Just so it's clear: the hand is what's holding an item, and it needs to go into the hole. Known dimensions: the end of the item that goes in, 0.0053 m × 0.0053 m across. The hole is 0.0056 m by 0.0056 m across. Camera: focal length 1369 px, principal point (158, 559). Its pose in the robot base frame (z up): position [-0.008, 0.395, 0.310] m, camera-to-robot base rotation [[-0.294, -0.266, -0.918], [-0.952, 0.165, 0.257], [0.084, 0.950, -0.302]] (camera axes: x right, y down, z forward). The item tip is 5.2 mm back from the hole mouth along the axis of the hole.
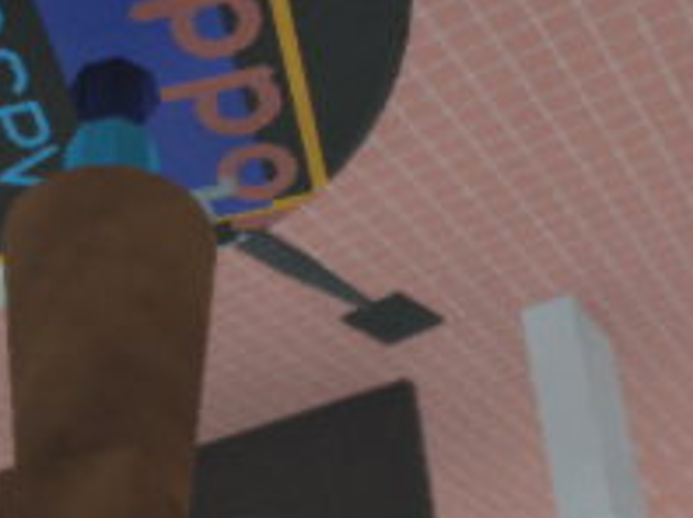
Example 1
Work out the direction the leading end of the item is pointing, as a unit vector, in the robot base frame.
[-0.25, -0.01, -0.97]

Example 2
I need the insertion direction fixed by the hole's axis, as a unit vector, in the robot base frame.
[-0.25, -0.01, -0.97]

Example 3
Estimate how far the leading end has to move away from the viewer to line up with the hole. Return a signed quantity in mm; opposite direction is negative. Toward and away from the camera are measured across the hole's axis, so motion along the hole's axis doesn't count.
0

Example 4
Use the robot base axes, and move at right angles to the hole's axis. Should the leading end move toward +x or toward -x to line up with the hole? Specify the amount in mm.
0 mm

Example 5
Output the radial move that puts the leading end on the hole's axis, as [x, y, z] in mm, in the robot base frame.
[-0.1, 0.0, 0.0]

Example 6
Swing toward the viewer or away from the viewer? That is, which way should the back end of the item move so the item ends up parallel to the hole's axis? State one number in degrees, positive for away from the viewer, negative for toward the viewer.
0

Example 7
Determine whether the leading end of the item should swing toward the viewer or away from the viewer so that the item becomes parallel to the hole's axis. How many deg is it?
0°
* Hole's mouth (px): (114, 95)
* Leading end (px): (112, 151)
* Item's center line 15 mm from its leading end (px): (107, 338)
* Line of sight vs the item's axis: 42°
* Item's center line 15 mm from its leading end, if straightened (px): (107, 338)
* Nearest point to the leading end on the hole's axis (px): (112, 152)
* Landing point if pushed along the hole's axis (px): (113, 94)
